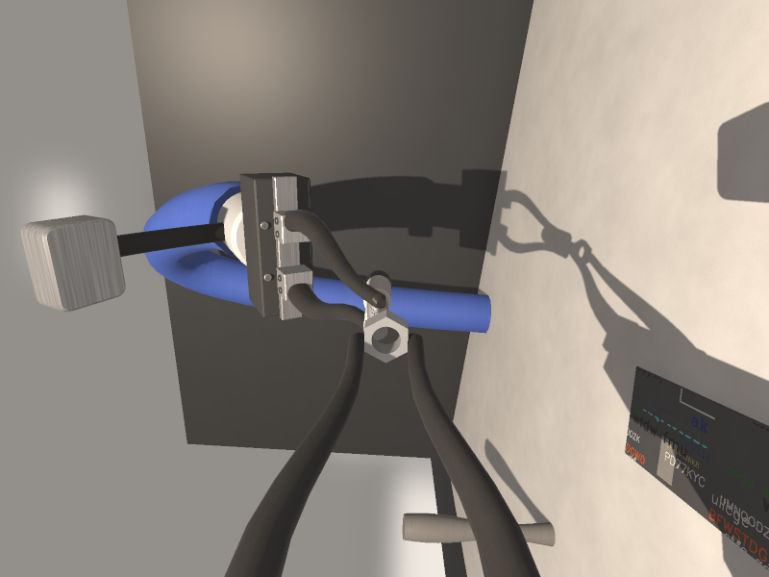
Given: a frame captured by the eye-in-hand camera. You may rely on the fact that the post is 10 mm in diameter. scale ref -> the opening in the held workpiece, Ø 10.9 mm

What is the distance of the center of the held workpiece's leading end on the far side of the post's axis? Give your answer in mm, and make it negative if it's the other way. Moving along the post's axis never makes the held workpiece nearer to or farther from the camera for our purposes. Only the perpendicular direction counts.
-0.4
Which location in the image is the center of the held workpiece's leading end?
(386, 331)
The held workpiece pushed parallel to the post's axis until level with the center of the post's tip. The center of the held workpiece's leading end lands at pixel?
(386, 329)
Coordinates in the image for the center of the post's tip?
(375, 329)
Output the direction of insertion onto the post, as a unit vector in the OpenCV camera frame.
[0.01, -0.30, 0.95]
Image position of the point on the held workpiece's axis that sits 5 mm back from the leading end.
(386, 336)
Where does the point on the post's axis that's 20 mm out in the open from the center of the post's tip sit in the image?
(374, 351)
